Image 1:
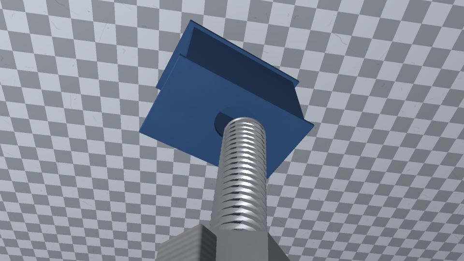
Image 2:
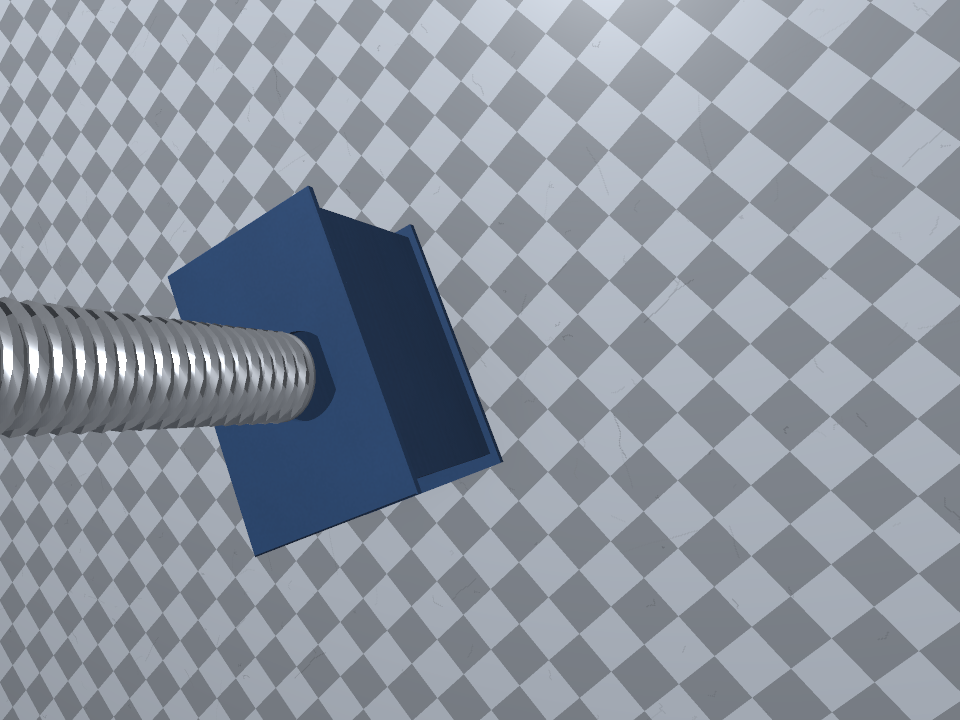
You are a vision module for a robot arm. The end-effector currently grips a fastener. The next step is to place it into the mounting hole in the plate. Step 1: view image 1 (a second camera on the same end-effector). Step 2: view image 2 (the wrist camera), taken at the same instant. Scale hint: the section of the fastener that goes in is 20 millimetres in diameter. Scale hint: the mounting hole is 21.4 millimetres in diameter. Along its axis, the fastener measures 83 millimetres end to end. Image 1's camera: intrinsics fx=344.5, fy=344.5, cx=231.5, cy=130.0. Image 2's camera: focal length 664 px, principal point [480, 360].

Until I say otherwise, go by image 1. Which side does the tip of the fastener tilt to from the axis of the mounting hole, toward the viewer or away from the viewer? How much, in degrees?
away, 1°

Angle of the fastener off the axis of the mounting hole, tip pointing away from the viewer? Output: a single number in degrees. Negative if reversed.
1

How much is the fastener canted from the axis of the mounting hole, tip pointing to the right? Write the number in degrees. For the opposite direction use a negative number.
4

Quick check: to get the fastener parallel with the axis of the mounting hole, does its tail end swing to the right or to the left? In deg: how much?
right, 4°

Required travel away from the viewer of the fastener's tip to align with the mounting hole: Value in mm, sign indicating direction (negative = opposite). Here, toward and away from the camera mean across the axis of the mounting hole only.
3.1
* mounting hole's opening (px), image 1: [235, 124]
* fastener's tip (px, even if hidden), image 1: [244, 133]
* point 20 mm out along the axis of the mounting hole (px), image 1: [235, 148]
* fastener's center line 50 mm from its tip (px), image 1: [239, 215]
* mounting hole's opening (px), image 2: [299, 376]
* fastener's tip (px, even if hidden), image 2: [282, 377]
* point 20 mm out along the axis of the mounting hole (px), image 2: [236, 378]
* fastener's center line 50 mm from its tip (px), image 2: [39, 368]
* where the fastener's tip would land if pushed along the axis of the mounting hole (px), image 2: [318, 376]
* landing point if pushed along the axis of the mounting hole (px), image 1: [244, 118]
